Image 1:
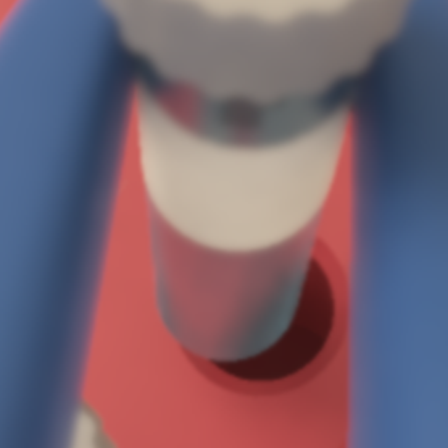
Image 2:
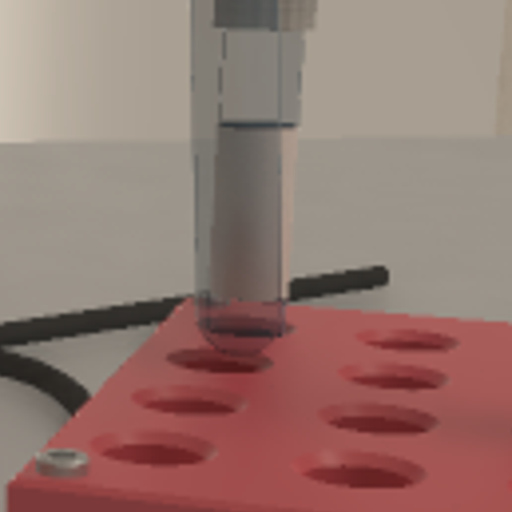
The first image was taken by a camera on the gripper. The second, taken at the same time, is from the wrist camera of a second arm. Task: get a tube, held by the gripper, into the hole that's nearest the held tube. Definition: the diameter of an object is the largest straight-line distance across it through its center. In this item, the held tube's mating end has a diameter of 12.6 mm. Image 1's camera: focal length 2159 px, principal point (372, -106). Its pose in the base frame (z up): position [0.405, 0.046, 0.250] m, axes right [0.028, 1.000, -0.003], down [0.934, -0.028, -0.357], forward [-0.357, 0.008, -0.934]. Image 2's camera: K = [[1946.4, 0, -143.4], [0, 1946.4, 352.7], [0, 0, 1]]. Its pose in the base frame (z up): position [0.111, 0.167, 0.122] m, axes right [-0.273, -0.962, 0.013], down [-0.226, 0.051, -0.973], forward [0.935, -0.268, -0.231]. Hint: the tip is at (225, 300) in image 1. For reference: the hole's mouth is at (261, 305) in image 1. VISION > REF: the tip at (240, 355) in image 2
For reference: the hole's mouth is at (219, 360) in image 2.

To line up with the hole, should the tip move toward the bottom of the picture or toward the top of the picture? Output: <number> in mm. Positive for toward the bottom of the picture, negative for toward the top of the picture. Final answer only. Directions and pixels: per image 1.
0.3
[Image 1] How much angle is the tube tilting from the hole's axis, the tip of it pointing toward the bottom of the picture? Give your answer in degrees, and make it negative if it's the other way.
0
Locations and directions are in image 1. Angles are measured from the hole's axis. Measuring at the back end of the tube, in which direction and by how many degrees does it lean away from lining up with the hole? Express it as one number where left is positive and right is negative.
-5°
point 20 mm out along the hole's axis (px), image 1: (248, 262)
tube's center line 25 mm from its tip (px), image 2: (237, 191)
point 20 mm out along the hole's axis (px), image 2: (227, 229)
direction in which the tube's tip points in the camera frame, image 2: [0.07, 0.97, 0.25]
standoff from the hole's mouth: 0.8 mm
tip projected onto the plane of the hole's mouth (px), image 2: (240, 359)
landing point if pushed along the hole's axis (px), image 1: (226, 301)
